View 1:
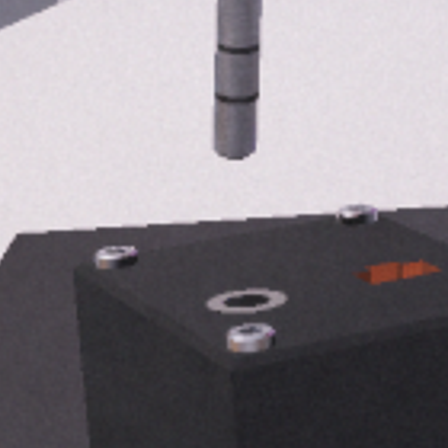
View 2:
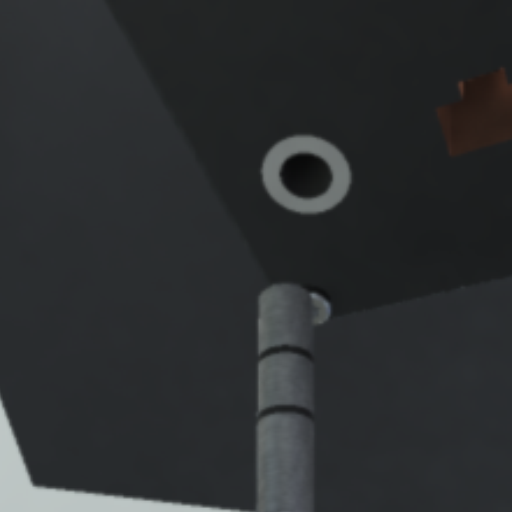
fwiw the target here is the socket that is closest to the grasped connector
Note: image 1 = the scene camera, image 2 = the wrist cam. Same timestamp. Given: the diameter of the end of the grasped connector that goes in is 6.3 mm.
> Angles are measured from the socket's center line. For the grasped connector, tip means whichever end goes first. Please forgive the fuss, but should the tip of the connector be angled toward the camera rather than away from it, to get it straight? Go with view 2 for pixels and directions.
No
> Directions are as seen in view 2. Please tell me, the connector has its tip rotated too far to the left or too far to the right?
Too far to the left.
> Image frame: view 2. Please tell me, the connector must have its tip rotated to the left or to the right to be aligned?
To the right.
